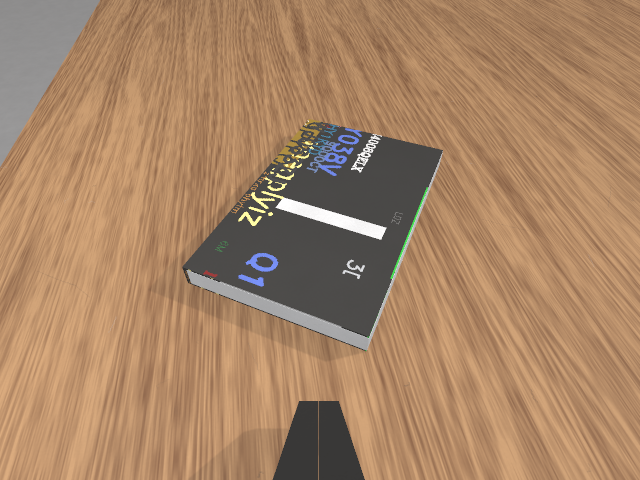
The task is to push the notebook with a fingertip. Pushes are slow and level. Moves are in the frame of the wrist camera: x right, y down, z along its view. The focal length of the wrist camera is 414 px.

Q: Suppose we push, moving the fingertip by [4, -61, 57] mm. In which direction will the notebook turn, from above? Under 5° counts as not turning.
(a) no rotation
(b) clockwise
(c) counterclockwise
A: a
